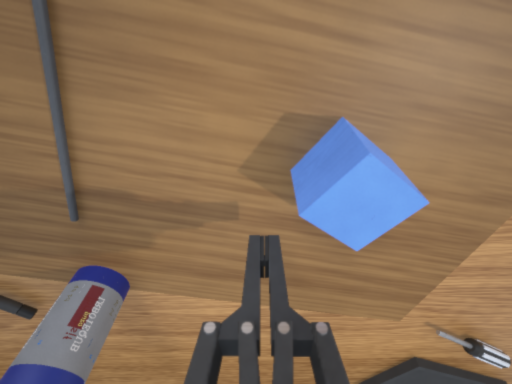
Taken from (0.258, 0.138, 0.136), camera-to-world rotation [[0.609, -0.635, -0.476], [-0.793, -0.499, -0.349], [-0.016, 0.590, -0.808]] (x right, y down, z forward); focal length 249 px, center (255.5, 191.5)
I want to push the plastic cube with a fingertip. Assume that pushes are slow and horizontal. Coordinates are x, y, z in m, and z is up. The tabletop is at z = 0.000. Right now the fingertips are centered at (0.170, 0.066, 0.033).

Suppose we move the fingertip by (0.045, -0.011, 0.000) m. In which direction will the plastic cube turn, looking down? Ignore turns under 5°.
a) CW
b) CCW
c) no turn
c

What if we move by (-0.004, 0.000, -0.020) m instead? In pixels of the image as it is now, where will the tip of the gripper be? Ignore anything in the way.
(260, 224)
